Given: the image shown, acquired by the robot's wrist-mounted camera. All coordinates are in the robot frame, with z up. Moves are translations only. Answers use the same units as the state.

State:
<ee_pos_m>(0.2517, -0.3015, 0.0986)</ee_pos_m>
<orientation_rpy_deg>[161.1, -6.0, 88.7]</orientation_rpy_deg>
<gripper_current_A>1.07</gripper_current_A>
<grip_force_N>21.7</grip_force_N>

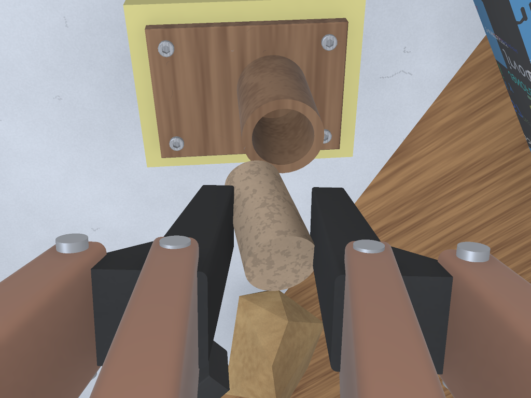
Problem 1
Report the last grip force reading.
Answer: 21.7 N
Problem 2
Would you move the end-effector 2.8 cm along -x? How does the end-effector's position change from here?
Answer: (-0.0280, 0.0000, 0.0000)
